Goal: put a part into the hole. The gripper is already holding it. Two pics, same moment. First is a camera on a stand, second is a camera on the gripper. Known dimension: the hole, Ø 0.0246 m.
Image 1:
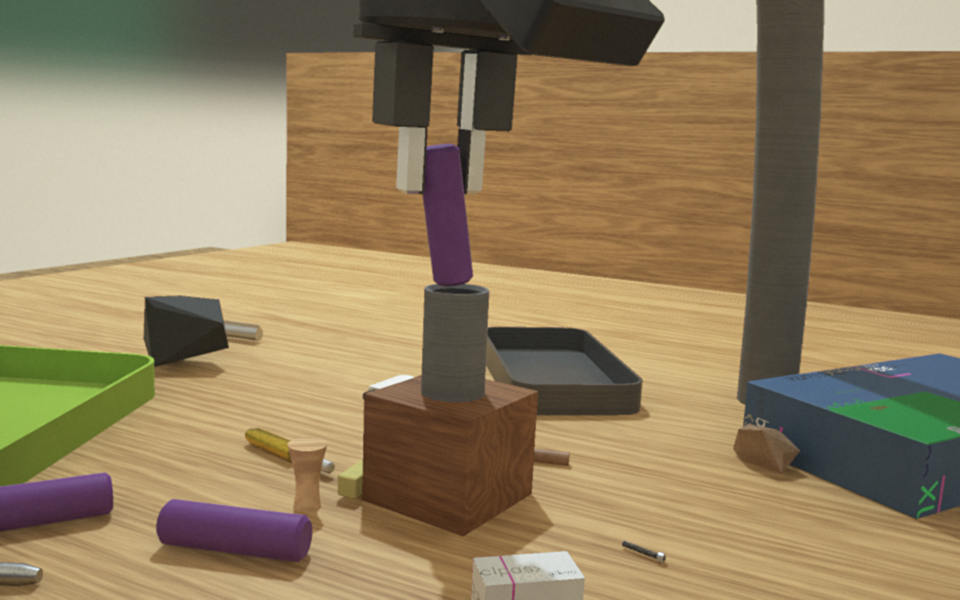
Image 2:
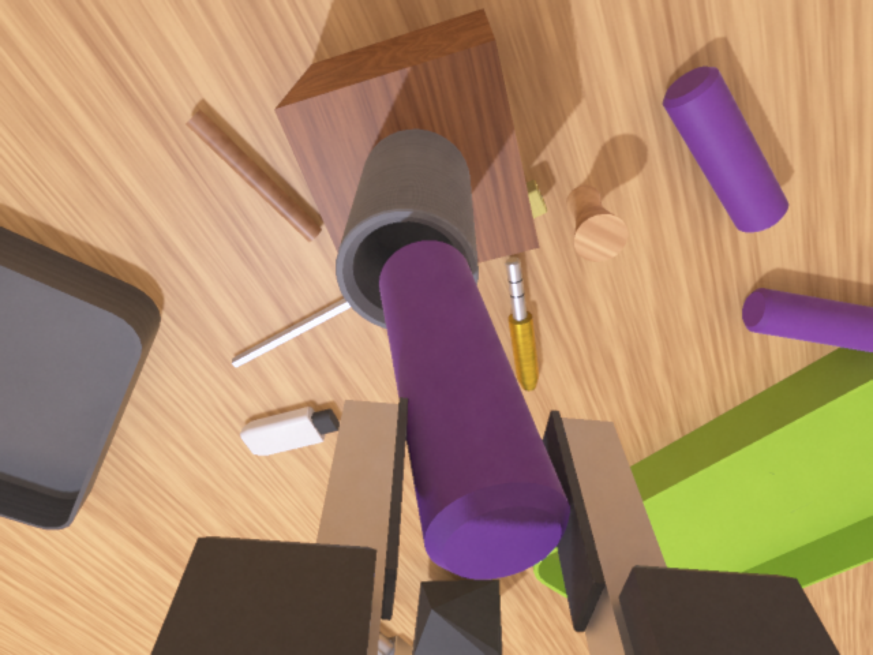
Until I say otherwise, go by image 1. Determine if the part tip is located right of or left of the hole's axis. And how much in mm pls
left, 2 mm

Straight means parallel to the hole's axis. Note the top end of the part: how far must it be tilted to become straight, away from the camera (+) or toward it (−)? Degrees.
5.8°

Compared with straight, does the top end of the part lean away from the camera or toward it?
toward

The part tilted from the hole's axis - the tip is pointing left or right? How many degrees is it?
right, 8.7 deg

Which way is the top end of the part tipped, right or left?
It's tipped left.

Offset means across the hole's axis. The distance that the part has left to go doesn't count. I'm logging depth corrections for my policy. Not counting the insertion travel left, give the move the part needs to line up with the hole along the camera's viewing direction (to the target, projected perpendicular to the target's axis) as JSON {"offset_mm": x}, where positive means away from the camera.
{"offset_mm": 4}

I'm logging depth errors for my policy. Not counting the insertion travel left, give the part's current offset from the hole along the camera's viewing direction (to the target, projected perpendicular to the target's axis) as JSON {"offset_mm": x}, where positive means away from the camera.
{"offset_mm": -4}

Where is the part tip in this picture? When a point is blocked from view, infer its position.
[453, 281]

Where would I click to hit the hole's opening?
[456, 288]

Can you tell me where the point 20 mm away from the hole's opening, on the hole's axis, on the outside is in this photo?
[458, 247]

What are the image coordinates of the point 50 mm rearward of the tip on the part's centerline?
[441, 178]

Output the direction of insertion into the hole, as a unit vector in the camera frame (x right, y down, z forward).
[-0.04, 0.98, 0.19]

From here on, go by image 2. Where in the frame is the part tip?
[423, 276]

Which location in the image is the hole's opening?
[407, 275]

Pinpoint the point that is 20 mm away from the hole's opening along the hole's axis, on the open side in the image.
[401, 329]

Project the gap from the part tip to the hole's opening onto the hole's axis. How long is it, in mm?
4 mm

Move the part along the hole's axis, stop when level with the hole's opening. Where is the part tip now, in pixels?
[424, 267]

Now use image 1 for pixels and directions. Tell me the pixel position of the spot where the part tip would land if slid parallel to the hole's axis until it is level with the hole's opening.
[453, 290]
